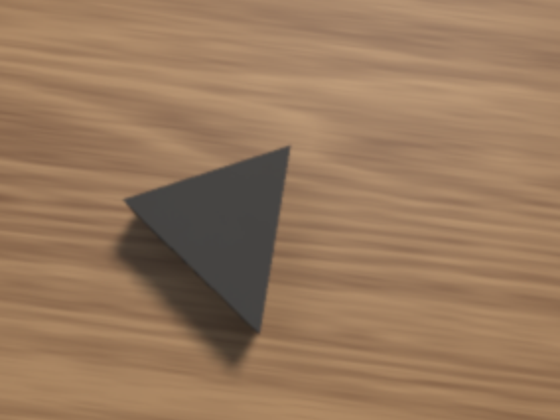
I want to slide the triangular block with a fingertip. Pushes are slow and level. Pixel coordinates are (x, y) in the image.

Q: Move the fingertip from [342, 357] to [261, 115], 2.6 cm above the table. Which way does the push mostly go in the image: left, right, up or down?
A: up

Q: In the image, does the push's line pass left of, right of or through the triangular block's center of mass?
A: Right of it

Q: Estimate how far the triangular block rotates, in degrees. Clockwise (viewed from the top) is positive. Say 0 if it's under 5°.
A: -21
